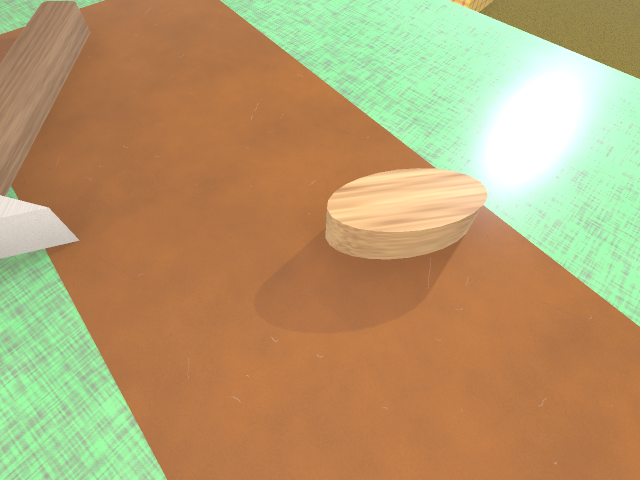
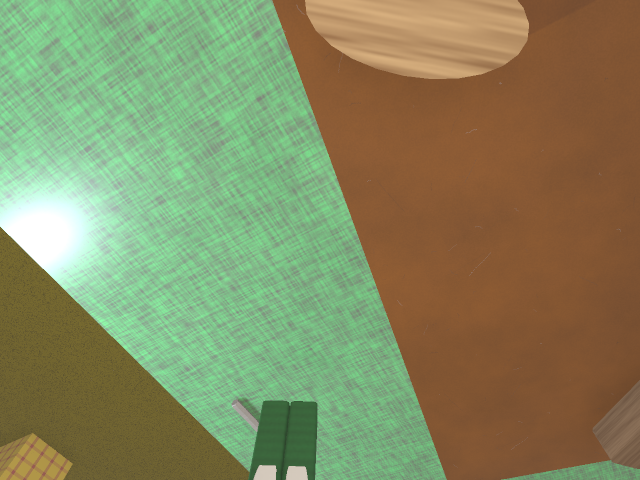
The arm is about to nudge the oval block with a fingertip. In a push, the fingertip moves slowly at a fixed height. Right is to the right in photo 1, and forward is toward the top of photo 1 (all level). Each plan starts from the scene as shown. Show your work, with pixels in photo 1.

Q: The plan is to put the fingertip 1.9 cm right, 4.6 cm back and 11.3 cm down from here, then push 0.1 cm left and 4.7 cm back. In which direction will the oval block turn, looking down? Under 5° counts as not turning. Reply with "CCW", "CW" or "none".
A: Center of mass: [403, 213]
Path: [437, 144] to [448, 204]
Looking along the push, its line passes 2.6 cm left of the center of mass.
Pushing on the left turns it clockwise.
Answer: CW

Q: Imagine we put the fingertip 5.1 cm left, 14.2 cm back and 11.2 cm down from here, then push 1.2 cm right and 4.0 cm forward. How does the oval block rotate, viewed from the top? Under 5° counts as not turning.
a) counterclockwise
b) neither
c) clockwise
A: Center of mass: [403, 213]
Path: [324, 284] to [347, 217]
Looking along the push, its line passes 2.8 cm left of the center of mass.
Pushing on the left turns it clockwise.
Answer: c

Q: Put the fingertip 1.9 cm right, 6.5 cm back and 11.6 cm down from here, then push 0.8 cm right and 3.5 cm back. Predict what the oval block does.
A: Center of mass: [403, 213]
Path: [440, 171] to [465, 218]
Looking along the push, its line passes 3.5 cm left of the center of mass.
Pushing on the left turns it clockwise.
Answer: It slides, and turns clockwise by about 25° (seen from above).
